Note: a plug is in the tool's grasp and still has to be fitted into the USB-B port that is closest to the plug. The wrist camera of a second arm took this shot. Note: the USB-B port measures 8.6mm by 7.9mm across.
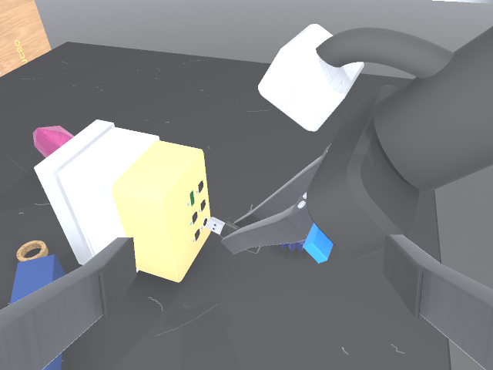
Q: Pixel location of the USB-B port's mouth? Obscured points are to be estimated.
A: [194, 217]

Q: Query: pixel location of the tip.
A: [209, 221]

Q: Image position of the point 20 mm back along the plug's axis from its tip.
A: [233, 233]

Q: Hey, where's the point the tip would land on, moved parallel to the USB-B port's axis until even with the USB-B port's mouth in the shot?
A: [195, 217]

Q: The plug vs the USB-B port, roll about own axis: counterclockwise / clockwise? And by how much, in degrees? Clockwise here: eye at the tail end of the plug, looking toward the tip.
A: Unclear from this view: probably between 32 deg clockwise and 12 deg counterclockwise. I'd look again from closer, or from another side.

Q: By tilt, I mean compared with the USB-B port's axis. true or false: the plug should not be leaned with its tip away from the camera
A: false

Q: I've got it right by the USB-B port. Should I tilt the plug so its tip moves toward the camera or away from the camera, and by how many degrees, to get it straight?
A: Tip away from the camera, 7°
